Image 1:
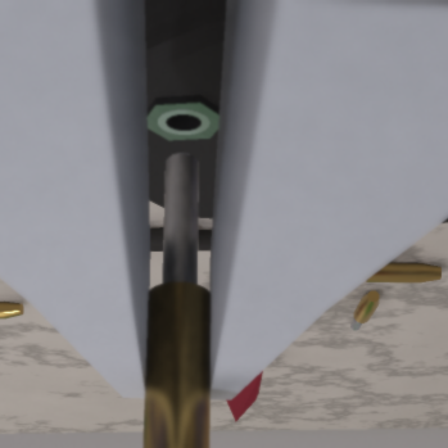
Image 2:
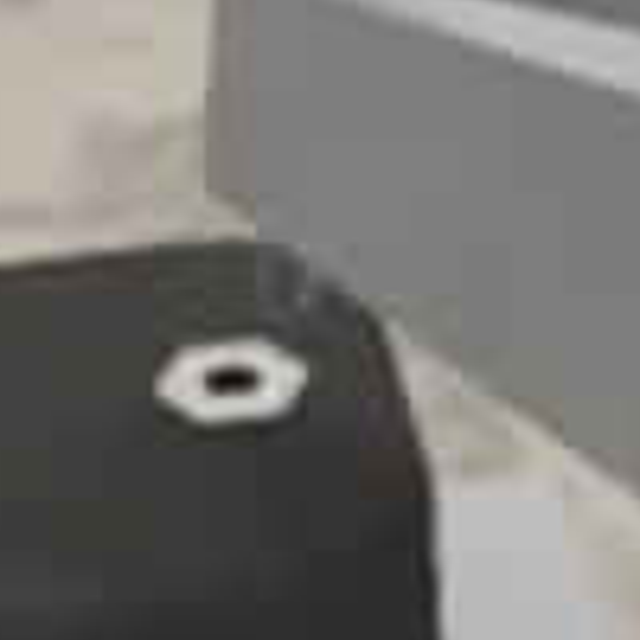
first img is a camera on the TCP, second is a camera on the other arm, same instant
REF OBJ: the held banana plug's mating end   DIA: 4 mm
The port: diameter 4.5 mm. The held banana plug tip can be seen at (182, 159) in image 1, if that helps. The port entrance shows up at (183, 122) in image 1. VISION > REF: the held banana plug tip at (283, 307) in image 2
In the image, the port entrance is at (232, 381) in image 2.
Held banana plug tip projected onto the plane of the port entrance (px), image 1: (183, 104)
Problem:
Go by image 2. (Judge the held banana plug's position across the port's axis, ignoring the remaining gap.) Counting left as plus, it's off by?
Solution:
-3.9 mm
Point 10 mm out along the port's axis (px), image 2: (223, 256)
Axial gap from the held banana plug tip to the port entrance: 0.71 cm
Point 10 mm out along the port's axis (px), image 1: (182, 197)
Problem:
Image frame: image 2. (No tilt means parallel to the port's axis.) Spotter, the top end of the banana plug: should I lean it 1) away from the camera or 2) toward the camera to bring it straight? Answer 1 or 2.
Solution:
1
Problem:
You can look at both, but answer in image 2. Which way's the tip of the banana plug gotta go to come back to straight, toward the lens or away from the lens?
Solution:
Toward
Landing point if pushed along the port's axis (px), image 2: (289, 395)
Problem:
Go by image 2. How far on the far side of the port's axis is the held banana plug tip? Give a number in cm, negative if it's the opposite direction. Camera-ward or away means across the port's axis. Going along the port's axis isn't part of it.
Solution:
-0.24
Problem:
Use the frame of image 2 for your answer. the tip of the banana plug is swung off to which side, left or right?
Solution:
left
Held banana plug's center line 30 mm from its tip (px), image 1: (177, 396)
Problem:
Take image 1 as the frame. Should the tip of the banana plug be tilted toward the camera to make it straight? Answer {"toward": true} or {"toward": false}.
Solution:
{"toward": true}
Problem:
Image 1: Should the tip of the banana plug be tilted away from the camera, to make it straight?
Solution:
No
